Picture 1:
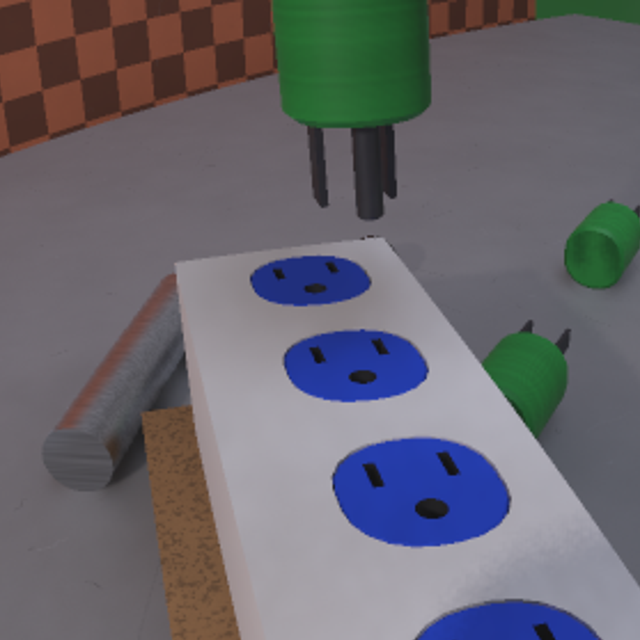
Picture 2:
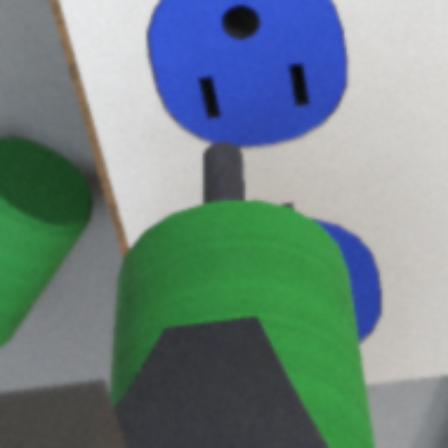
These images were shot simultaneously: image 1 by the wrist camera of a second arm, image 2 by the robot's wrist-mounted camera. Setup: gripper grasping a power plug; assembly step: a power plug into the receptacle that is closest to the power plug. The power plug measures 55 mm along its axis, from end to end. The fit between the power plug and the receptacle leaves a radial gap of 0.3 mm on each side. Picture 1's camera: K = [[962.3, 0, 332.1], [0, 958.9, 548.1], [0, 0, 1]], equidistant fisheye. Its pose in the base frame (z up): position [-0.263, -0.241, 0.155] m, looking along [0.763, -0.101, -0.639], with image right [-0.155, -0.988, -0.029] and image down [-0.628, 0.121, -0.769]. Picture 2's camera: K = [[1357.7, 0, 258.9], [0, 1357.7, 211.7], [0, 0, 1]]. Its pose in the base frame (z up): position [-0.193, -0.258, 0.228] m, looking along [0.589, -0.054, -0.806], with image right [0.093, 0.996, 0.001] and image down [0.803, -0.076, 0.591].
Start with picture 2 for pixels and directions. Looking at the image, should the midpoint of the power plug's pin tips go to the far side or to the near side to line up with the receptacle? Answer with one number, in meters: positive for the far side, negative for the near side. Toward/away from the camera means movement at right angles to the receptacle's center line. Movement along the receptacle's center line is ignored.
-0.0003
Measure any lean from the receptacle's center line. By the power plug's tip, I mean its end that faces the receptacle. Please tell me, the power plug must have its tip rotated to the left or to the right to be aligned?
To the right.
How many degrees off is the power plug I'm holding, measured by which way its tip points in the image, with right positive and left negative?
-2°
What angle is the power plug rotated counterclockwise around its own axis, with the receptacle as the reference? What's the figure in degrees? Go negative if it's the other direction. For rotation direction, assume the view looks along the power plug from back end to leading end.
0
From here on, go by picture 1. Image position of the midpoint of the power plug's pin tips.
(361, 206)
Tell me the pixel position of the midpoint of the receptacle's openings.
(355, 362)
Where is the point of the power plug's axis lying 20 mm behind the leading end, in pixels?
(355, 99)
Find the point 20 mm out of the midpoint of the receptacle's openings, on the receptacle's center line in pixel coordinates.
(353, 268)
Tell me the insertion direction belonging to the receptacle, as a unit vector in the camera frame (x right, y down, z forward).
[0.03, 0.77, 0.64]
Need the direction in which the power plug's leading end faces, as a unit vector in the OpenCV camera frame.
[0.07, 0.77, 0.64]
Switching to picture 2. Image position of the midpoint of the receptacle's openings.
(248, 59)
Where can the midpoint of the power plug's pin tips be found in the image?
(231, 196)
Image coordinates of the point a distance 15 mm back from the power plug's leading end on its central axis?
(235, 275)
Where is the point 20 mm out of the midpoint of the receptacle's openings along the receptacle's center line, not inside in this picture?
(247, 139)
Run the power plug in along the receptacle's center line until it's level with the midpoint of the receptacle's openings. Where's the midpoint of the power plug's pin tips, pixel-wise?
(235, 61)
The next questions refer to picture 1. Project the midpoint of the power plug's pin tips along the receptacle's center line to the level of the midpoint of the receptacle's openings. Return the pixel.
(364, 361)
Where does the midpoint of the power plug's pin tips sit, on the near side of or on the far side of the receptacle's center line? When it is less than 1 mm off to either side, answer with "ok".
ok
